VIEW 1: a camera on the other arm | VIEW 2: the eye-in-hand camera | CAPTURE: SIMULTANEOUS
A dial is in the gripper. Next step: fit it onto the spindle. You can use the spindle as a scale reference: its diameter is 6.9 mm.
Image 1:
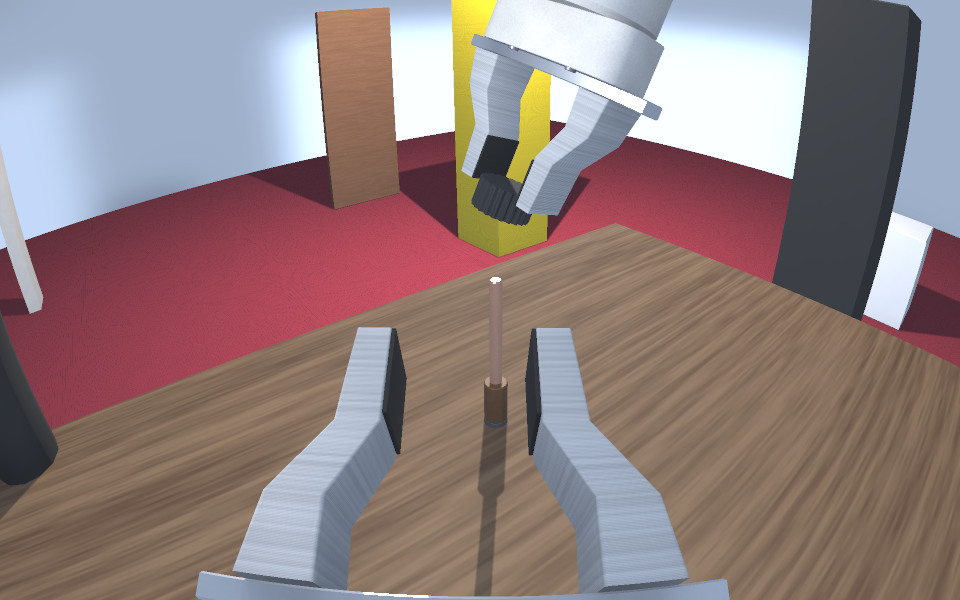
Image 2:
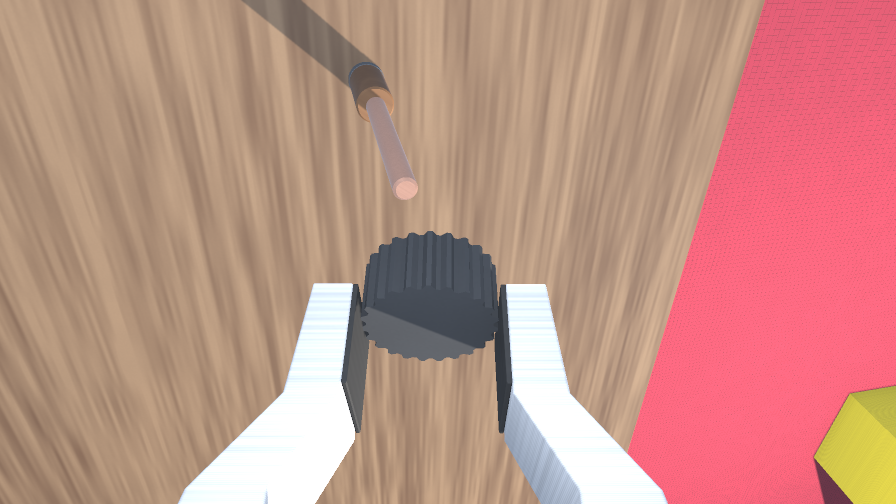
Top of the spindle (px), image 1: [495, 279]
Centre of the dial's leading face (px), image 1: [499, 211]
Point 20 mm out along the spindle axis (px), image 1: [495, 242]
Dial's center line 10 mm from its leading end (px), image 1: [507, 192]
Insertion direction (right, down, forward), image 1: [0.02, 0.88, 0.48]
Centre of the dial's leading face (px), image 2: [431, 273]
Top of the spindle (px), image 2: [405, 190]
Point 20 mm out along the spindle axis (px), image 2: [419, 228]
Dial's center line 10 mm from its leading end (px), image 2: [430, 311]
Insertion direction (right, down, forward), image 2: [-0.22, -0.55, 0.81]
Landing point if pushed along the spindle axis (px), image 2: [405, 198]
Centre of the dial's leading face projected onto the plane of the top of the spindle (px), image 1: [499, 278]
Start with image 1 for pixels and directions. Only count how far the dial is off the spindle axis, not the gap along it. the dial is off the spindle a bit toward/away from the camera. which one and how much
away, 1.5 mm
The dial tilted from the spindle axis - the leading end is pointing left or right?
Left
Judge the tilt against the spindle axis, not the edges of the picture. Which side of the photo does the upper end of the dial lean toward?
The right.
